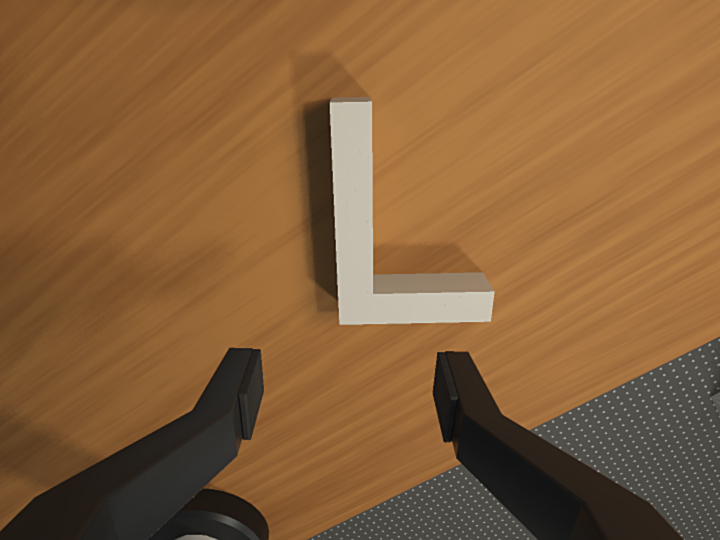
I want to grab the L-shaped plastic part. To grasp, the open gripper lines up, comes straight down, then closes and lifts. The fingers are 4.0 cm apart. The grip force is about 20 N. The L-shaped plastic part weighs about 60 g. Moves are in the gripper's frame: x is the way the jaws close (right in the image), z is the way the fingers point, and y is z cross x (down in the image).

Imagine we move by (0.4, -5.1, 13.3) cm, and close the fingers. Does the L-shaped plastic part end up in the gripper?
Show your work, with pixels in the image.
Open fingertips: (318, 92) and (407, 95)
Their height above the table: 0.5 cm
Way in: clear.
The fingers overlap it by 1.7 cm from their tips.
Width at the pads: 1.6 cm
Once gripped, the pads press on it head-on.
Weight: about 60 g
Center of mass: (382, 247), 7.1 cm horizontally from the middle of where it's gripped
The pads can hold that.
Answer: Yes

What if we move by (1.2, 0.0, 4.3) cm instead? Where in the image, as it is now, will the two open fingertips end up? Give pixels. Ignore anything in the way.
(324, 285) and (450, 287)

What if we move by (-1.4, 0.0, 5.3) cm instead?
(248, 270) and (367, 273)

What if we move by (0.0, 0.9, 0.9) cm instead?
(271, 377) and (426, 379)

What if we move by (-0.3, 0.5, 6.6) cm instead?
(289, 268) and (397, 270)

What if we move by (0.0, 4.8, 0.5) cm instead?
(276, 495) and (416, 497)

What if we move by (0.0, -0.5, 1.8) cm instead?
(274, 312) and (425, 315)

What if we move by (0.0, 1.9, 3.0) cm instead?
(284, 358) and (413, 360)

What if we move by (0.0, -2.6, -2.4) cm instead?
(225, 329) and (472, 333)
